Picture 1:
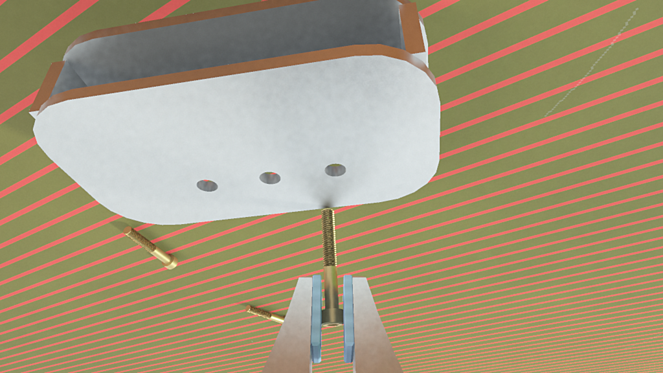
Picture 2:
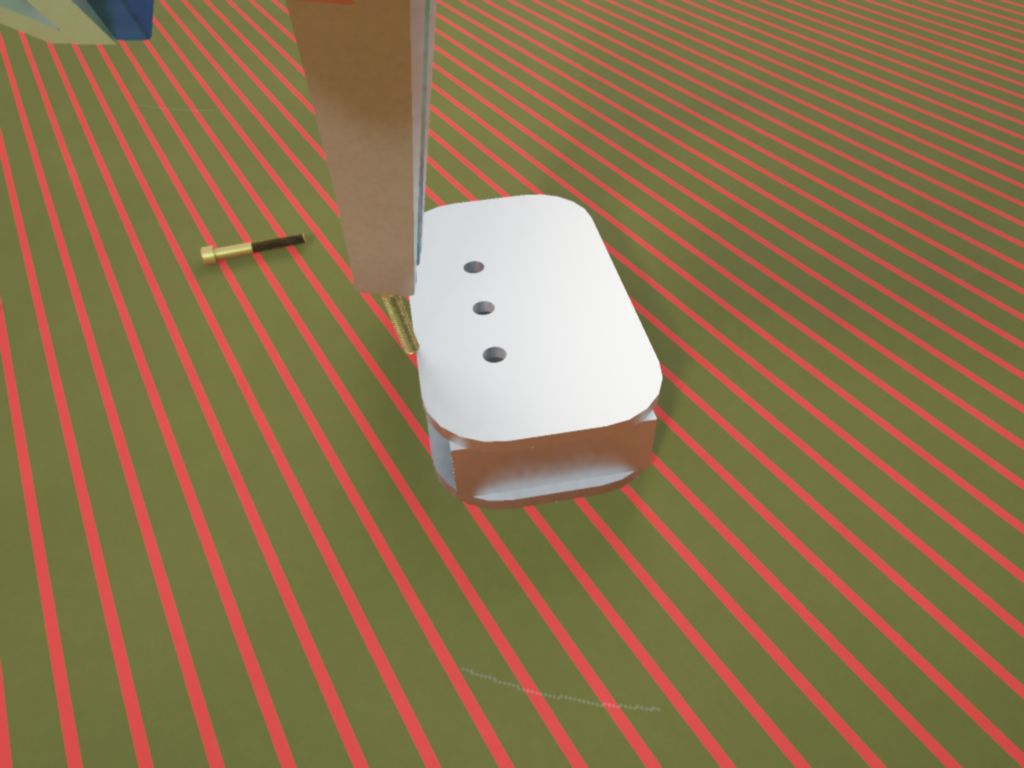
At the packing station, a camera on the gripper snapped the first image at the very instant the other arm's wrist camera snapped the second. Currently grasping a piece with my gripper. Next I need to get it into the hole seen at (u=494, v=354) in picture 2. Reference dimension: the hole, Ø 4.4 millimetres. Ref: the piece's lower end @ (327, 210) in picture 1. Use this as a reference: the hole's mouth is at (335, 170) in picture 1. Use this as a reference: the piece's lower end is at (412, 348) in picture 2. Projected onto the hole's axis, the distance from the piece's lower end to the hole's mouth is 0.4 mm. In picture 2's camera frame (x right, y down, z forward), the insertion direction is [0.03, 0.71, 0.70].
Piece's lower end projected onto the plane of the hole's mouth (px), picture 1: (327, 209)
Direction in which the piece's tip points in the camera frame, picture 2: [0.20, 0.68, 0.71]
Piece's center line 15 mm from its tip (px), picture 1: (330, 275)
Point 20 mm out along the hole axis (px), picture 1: (338, 260)
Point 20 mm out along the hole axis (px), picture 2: (488, 262)
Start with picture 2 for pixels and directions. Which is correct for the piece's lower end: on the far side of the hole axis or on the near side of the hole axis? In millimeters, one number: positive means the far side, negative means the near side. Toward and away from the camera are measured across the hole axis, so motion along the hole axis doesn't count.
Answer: 3.8
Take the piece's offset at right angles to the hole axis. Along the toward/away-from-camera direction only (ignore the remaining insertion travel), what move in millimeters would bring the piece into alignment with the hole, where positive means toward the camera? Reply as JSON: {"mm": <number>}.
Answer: {"mm": 3.8}
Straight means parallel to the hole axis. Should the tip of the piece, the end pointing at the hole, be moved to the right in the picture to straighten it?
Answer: No
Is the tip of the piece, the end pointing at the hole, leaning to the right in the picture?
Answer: Yes
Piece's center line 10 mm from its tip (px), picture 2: (395, 306)
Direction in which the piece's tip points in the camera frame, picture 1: [-0.05, -0.91, 0.42]
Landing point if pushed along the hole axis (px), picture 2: (412, 350)
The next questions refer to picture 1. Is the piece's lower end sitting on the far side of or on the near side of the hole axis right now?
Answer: Far side
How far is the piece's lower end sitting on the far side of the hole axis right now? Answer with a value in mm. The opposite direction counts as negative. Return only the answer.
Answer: 14.9
